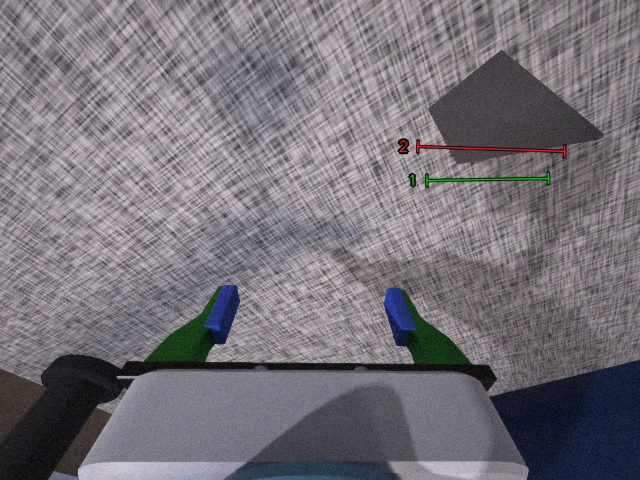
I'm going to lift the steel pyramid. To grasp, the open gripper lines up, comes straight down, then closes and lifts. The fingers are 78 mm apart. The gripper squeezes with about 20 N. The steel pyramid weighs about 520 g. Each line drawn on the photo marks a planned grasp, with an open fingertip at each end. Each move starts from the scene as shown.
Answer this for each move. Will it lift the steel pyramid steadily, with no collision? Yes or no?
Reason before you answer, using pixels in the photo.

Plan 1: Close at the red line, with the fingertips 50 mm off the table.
Open fingertips: (417, 146) and (564, 151)
Way in: clear.
The fingers overlap it by 17 mm from their tips.
They meet a corner or a slope.
That's too steep for friction to hold.
Answer: No

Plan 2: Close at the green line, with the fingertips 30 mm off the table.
Open fingertips: (426, 180) and (548, 178)
Way in: clear.
Between the pads: nothing. They close 8 mm to the side of it.
Answer: No
